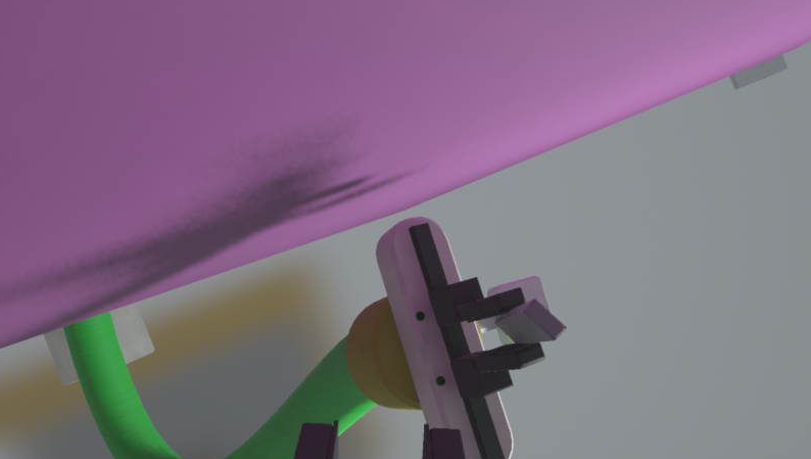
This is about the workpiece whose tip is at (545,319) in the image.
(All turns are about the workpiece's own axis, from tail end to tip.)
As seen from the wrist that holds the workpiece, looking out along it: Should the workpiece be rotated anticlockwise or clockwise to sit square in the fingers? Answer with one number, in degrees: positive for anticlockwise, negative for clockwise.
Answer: 28.5
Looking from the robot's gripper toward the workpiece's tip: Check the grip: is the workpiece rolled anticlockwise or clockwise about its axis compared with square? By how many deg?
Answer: 28.5° clockwise
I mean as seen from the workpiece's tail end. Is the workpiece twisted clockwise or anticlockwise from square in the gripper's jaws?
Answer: Clockwise
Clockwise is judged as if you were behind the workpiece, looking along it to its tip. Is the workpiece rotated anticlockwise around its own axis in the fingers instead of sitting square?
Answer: No
